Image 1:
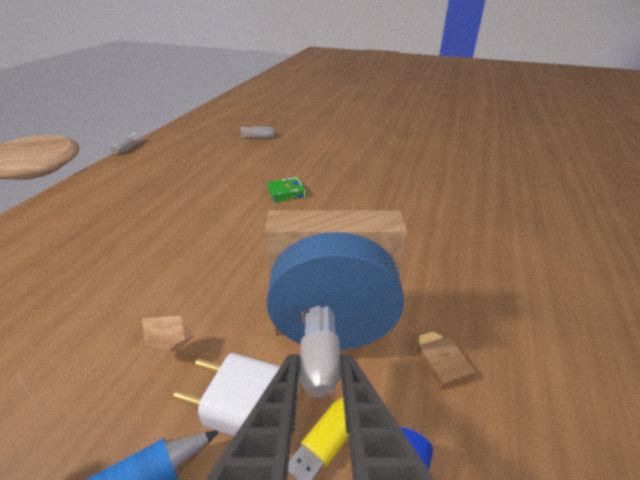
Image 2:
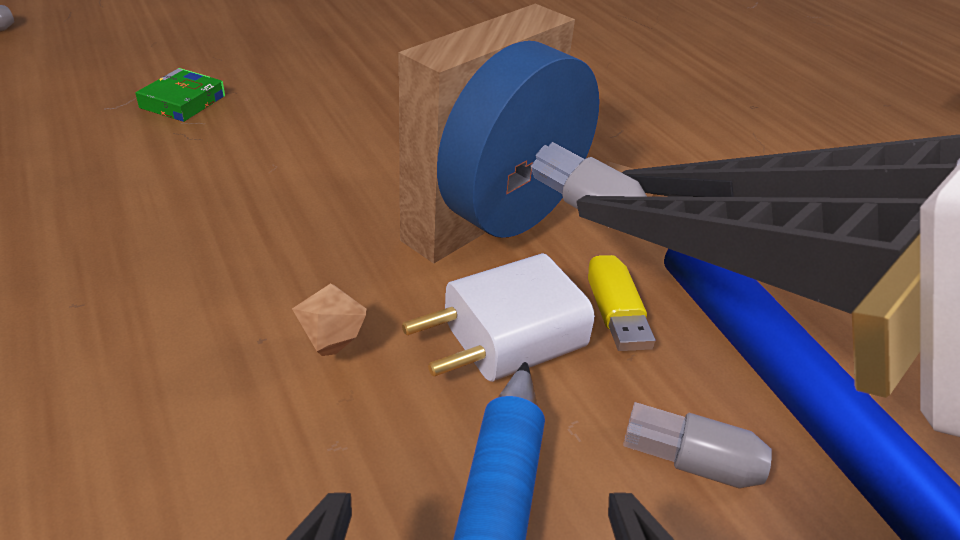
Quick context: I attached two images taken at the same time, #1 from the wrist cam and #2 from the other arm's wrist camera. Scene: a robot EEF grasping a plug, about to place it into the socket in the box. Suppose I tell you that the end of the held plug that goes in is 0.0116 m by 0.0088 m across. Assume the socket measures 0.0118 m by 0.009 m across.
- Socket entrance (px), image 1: (314, 316)
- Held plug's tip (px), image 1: (320, 313)
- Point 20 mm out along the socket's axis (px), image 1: (314, 350)
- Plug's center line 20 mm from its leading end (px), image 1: (320, 349)
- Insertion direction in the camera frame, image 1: [0.00, -0.60, 0.80]
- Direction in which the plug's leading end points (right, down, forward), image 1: [0.00, -0.62, 0.79]
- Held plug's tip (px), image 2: (542, 159)
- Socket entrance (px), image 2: (519, 178)
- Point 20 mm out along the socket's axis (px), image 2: (564, 203)
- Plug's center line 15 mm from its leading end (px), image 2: (577, 179)
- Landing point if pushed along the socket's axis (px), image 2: (527, 151)
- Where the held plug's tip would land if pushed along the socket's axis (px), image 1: (320, 303)
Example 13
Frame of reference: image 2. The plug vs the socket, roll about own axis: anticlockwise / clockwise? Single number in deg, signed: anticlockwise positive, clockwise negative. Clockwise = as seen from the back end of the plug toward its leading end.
27
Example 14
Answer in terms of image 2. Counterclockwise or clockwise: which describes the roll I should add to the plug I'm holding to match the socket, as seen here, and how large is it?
Clockwise, 27°.
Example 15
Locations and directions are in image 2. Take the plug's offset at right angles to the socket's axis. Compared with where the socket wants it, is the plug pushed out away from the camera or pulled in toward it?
Pulled in
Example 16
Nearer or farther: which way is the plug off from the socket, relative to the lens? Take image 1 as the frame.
Nearer
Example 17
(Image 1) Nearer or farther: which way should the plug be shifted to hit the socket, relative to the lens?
Farther
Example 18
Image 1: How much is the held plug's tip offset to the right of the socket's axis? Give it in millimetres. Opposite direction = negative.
2.6
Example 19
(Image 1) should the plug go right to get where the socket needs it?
no
